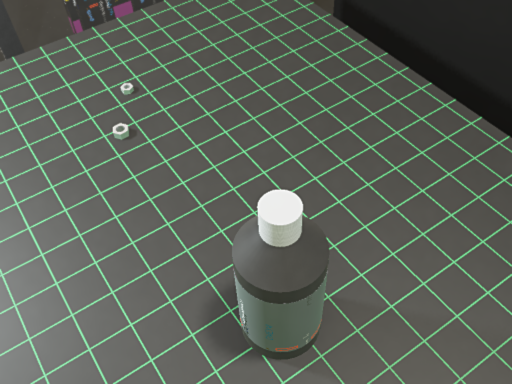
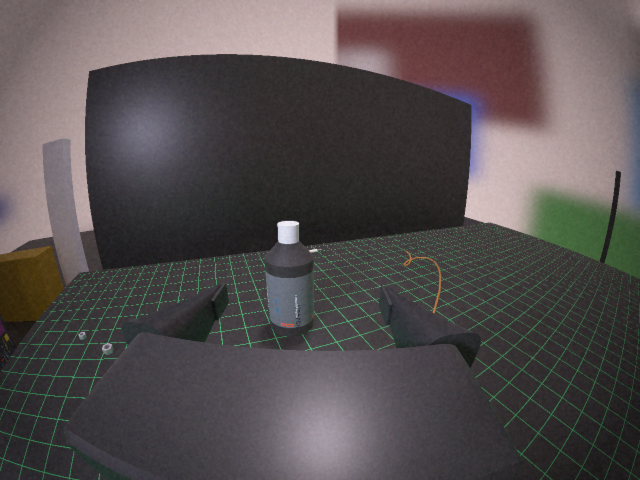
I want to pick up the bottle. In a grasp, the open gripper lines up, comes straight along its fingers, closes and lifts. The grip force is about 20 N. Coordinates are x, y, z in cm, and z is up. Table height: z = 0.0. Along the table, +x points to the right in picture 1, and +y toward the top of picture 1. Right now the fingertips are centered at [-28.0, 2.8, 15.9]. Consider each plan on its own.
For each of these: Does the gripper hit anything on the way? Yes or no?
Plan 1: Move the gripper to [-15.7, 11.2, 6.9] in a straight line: No
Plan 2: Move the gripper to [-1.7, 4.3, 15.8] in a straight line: Yes
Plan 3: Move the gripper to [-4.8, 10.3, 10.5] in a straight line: Yes
